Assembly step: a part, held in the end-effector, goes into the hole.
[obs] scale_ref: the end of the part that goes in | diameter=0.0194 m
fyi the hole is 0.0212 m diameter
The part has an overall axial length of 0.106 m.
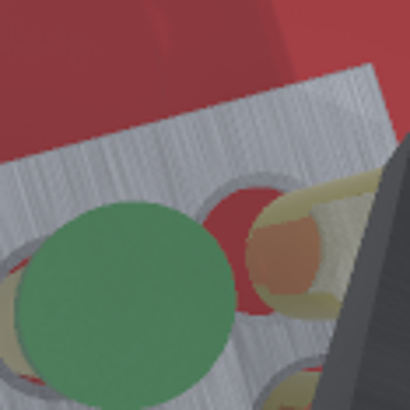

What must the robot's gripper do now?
Swing the part's tail end 3° left, pivoting on its tip. Move the part 1.0 mm left and 2.1 mm up in the image. Then slide it straight in.
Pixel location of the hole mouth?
[265, 249]
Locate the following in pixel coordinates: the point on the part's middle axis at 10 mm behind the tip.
[331, 251]
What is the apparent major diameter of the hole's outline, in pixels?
131
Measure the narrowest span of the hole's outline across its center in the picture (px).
128
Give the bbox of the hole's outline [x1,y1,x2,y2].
[199, 184, 328, 314]
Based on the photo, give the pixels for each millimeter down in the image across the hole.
6.2
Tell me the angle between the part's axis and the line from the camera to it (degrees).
19
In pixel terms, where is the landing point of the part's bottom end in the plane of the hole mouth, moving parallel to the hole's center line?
[271, 262]
